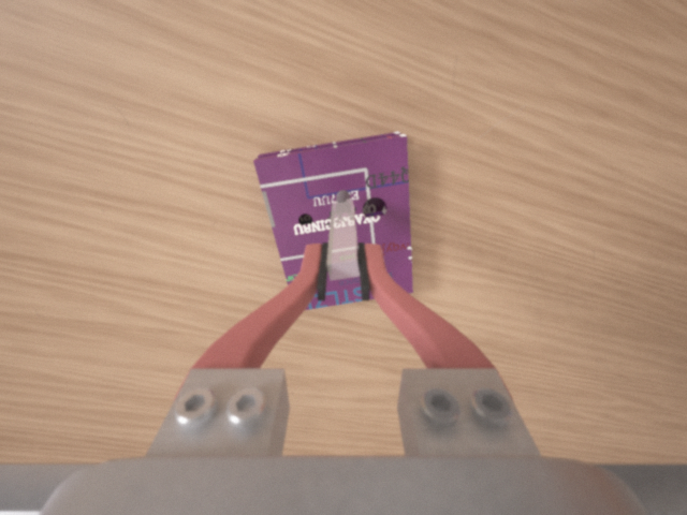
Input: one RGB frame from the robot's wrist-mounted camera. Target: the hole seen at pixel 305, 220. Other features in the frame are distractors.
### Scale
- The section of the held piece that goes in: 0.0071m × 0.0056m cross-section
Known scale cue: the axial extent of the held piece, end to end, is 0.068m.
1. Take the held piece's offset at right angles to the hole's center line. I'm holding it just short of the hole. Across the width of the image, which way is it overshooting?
To the right.

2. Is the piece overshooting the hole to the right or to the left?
right

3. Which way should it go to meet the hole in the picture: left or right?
Left

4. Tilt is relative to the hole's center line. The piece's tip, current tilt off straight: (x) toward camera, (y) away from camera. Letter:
x

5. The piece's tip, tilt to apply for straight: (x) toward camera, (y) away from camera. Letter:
y

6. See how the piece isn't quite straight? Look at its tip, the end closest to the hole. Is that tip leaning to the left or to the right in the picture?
Right

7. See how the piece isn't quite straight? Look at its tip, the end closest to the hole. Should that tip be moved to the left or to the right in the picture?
Left

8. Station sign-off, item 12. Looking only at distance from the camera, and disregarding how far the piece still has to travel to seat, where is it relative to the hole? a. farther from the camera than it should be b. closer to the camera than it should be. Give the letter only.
b

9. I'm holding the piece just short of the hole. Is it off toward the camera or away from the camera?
It's off toward the camera.
